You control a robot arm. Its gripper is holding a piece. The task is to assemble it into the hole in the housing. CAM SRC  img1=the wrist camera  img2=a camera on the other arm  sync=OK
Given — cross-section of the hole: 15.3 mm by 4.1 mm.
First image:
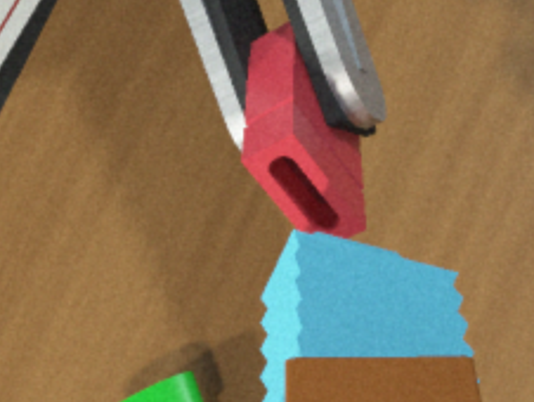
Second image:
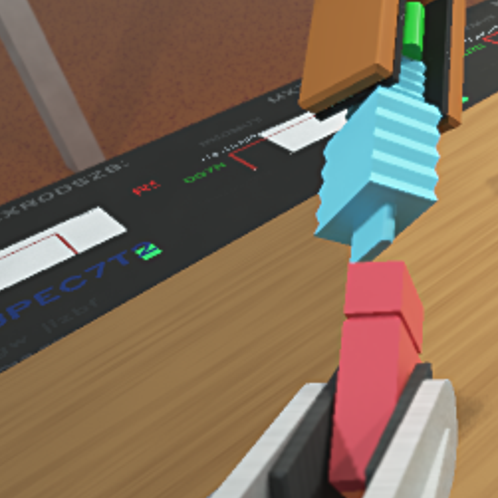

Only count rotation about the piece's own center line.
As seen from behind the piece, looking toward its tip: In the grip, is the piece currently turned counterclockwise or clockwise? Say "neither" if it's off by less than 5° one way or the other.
Clockwise
